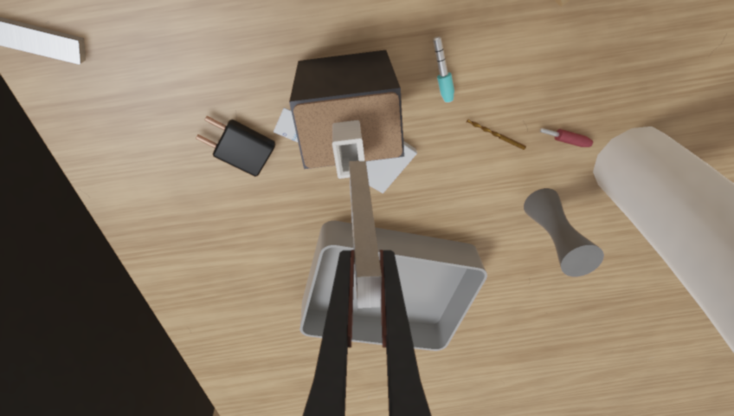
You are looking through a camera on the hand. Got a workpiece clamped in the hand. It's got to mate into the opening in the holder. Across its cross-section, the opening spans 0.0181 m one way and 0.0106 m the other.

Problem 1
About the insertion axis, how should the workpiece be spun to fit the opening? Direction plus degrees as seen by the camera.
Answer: CCW 6°
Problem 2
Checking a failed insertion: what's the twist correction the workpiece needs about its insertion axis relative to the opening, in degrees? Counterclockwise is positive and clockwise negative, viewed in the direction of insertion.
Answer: 6°
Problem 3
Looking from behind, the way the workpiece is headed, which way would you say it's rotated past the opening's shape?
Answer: Clockwise.
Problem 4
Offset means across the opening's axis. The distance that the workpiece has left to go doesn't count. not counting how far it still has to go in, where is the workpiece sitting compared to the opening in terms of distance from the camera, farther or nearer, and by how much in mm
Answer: nearer, 3 mm
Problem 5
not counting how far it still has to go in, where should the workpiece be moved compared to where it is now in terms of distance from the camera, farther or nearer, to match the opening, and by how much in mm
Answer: farther, 3 mm
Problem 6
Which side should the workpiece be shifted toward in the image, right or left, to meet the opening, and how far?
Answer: Left, 4 mm
